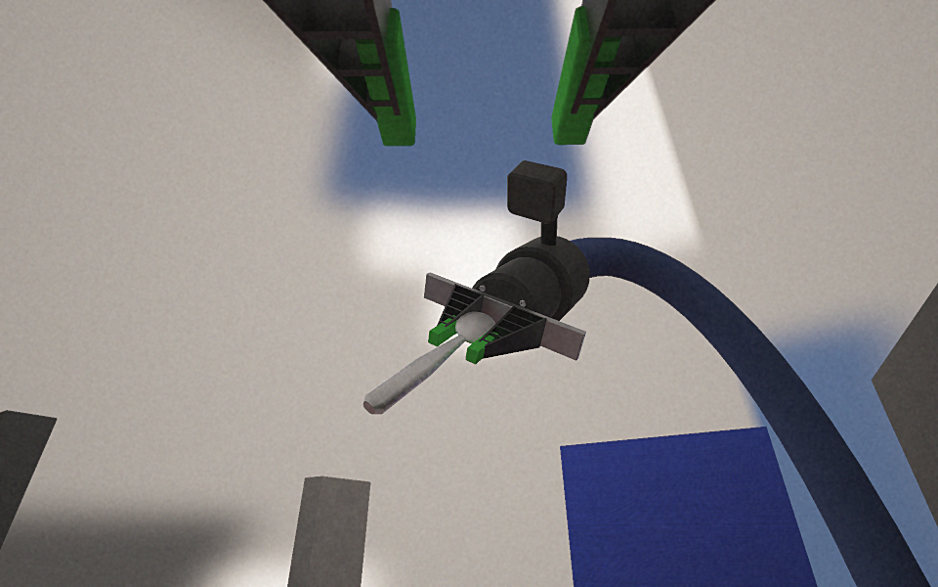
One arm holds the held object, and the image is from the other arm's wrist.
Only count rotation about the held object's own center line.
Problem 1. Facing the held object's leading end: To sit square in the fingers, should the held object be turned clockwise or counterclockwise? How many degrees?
19° counterclockwise

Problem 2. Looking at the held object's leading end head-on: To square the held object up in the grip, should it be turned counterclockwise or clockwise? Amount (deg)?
19° counterclockwise

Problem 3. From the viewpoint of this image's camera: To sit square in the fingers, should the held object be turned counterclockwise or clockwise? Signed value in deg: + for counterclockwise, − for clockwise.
+19

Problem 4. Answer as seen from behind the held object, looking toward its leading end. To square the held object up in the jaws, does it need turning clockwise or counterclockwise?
Clockwise
